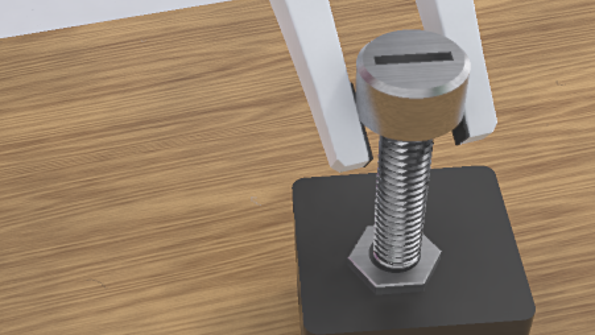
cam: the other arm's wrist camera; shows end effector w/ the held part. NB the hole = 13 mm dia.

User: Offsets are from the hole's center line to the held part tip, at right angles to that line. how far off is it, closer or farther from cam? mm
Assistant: closer, 2 mm

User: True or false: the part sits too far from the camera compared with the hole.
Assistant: False

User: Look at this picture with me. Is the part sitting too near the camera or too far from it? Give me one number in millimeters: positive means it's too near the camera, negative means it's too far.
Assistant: +2 mm
